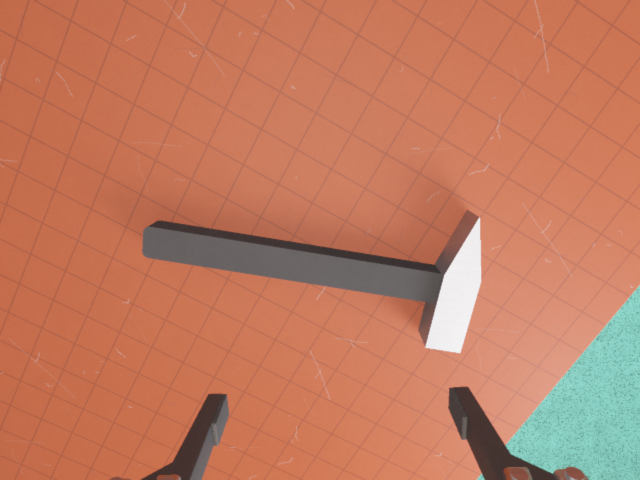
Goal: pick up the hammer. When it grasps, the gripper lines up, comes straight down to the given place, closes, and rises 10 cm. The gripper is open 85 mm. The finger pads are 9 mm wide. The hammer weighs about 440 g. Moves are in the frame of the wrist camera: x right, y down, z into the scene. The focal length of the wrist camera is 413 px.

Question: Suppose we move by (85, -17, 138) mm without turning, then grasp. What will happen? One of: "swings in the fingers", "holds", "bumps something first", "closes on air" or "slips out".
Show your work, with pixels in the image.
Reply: Open fingertips: (388, 304) and (507, 300)
Their height above the table: 14 mm
Way in: clear.
The fingers overlap it by 12 mm from their tips.
Width at the pads: 27 mm
Once gripped, the pads press on it about 15° from head-on.
Weight: about 440 g
Center of mass: (432, 288), 12 mm horizontally from the middle of where it's gripped
The pads can hold that.
Answer: holds

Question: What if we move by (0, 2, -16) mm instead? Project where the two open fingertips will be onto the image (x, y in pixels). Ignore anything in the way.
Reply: (218, 427) and (462, 421)

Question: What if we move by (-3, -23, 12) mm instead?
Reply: (226, 336) and (430, 329)
